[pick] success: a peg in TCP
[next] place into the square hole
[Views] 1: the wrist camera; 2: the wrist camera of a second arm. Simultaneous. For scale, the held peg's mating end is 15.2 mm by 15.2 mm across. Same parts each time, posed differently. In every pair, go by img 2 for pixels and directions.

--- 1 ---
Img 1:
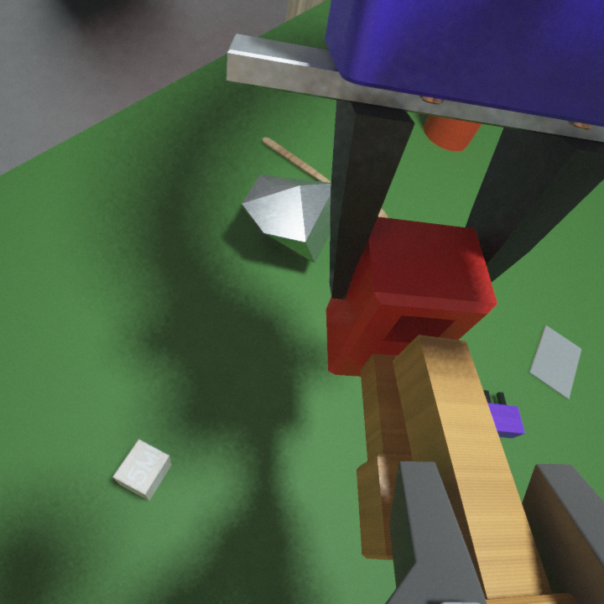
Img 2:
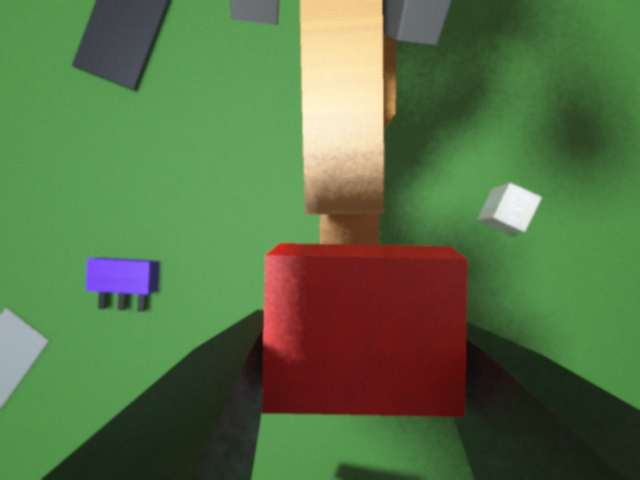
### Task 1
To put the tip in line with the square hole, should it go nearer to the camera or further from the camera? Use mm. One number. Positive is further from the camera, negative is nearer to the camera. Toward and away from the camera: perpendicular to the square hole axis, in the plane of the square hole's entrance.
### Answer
0
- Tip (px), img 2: x=346, y=213
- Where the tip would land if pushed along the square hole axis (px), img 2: x=345, y=244

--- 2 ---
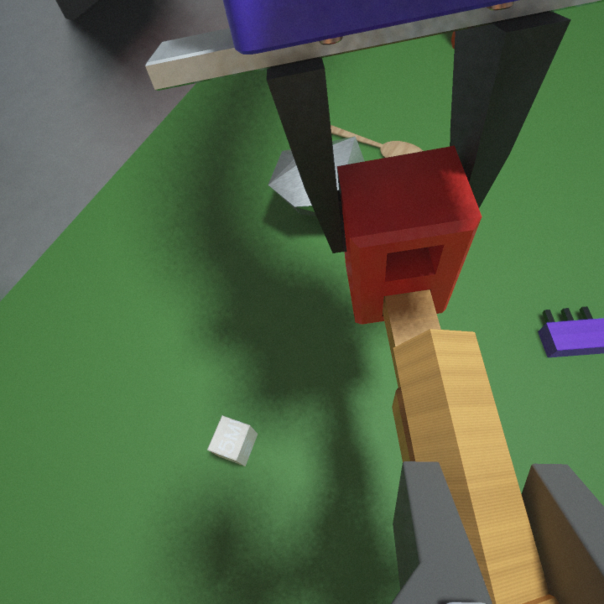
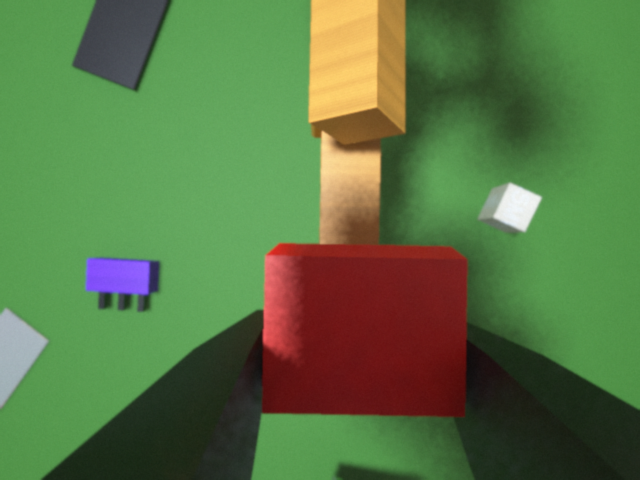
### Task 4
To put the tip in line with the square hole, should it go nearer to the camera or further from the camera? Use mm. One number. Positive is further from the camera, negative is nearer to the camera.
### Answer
0
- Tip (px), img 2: x=358, y=128
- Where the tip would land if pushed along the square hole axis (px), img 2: x=356, y=244

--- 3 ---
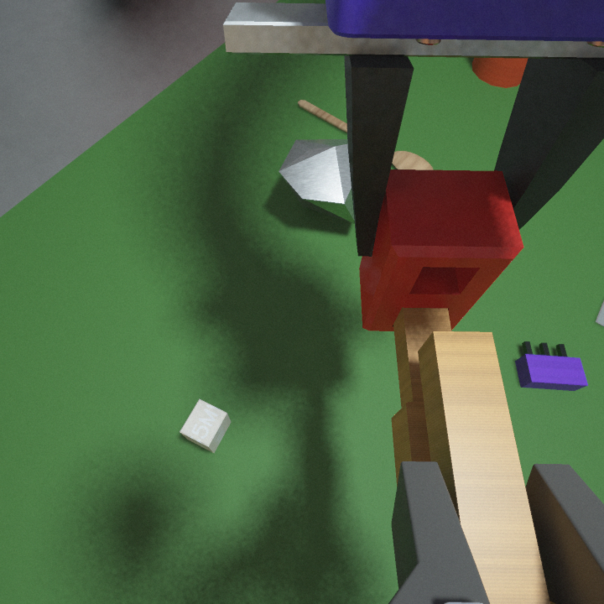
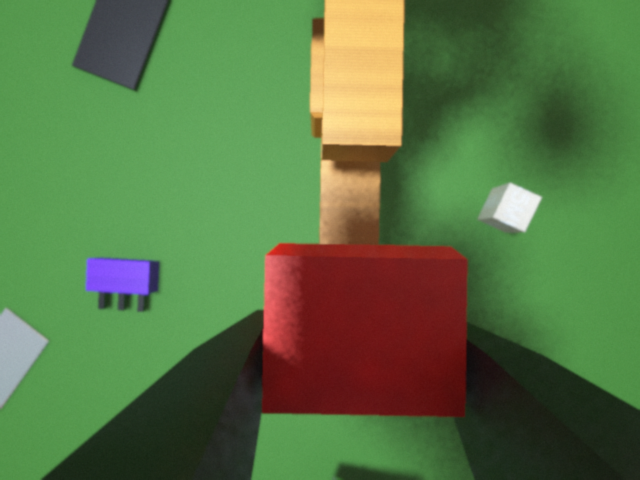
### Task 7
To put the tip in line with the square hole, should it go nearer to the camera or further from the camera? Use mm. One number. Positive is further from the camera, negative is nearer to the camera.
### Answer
0
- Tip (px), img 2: x=357, y=153
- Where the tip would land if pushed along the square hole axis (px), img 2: x=356, y=244
